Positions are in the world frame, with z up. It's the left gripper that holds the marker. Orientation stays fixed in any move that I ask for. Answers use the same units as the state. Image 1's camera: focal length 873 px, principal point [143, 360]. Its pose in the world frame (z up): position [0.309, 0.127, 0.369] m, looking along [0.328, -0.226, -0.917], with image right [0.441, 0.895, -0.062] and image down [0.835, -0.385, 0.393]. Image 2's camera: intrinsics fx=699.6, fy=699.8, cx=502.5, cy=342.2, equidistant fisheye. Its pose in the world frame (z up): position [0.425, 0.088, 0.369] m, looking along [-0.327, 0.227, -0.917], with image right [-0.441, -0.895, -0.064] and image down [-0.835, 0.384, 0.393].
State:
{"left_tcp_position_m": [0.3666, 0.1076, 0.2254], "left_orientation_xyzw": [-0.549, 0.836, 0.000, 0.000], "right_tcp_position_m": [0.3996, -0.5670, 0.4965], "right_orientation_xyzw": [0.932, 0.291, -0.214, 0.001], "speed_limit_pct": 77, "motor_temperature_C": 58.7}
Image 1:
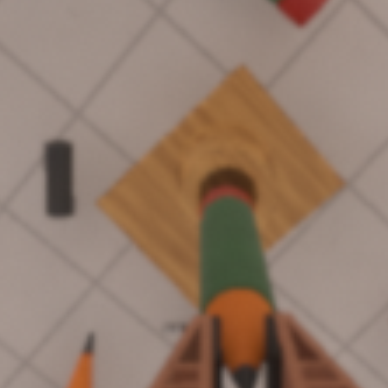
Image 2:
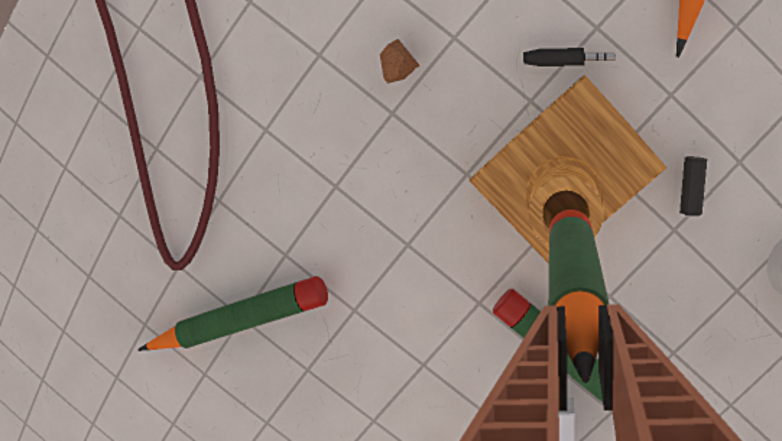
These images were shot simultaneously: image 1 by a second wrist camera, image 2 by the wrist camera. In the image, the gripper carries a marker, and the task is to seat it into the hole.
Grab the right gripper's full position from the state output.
[0.3996, -0.5670, 0.4965]

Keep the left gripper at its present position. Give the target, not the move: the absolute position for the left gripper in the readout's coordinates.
[0.3666, 0.1076, 0.2254]
